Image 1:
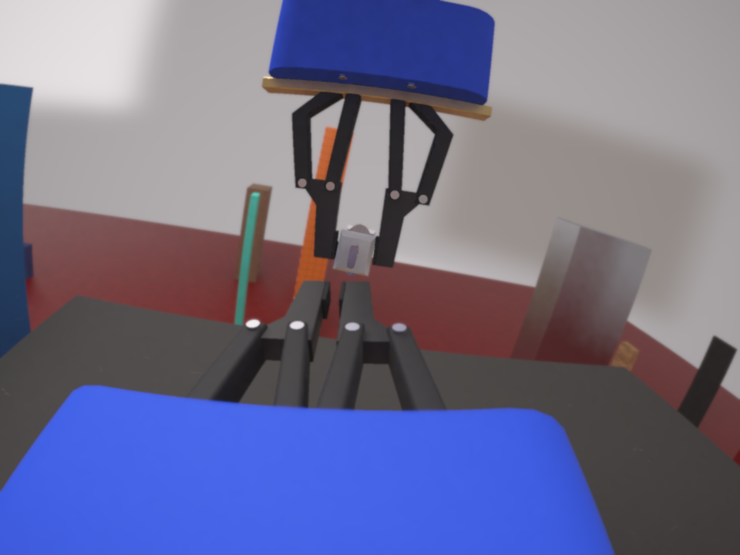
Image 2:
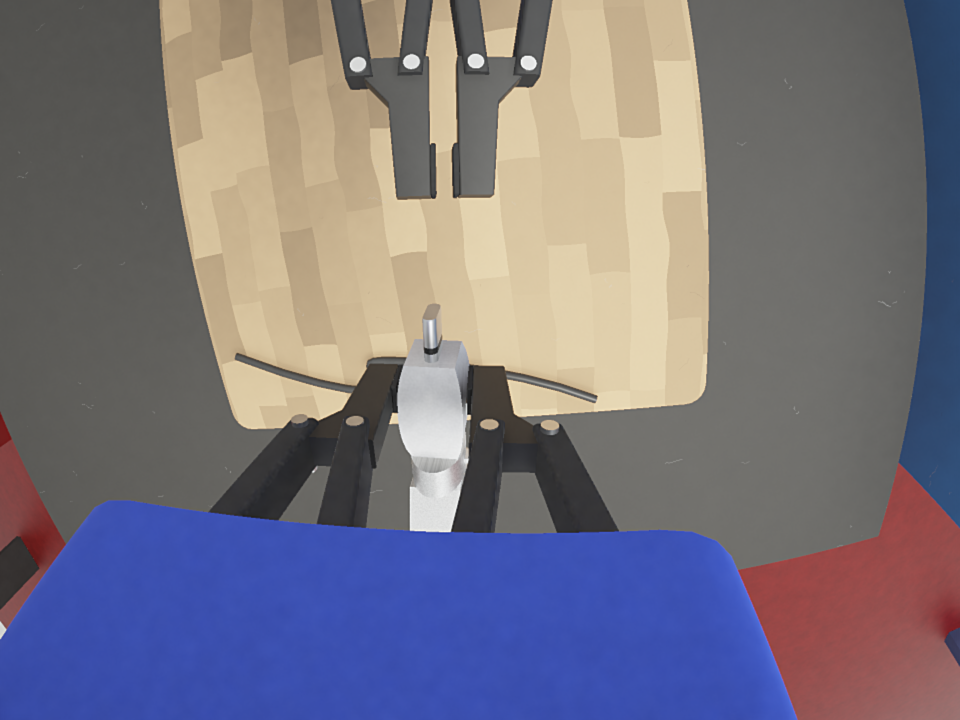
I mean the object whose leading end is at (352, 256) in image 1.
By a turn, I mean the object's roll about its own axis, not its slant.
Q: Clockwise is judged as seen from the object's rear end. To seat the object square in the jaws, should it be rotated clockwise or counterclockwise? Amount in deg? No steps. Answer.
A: clockwise, 4 degrees
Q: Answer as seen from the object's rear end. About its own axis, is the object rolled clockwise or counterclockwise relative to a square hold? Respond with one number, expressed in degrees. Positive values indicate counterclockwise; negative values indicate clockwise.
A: 4
